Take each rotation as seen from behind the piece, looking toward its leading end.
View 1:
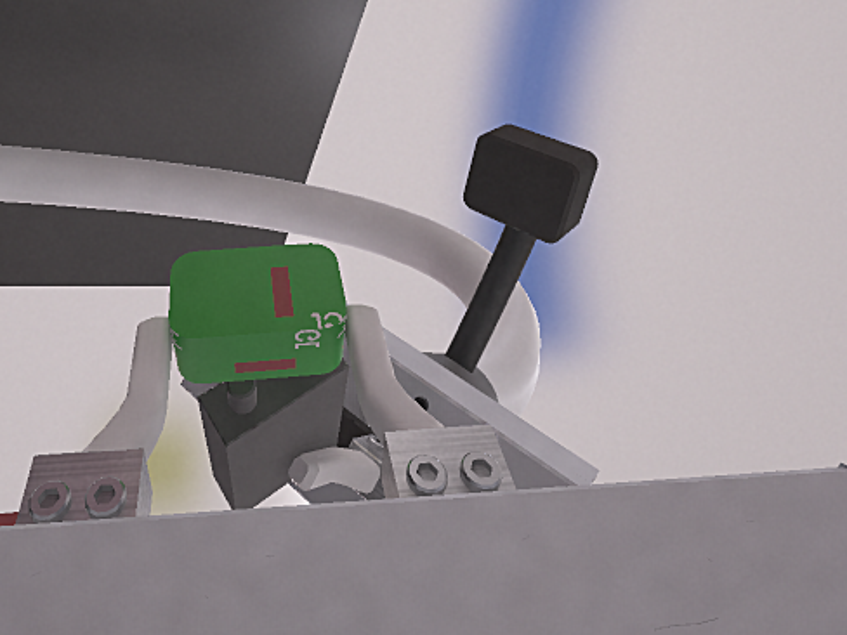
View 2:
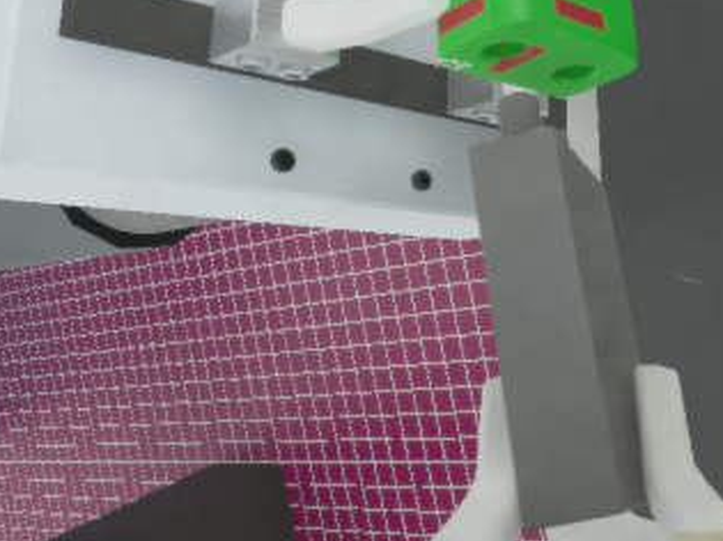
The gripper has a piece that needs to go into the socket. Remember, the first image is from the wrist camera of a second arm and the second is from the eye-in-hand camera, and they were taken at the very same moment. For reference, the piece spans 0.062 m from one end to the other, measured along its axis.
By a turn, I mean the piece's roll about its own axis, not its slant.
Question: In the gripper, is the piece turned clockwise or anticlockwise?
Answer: Anticlockwise

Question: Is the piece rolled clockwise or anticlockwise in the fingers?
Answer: Anticlockwise
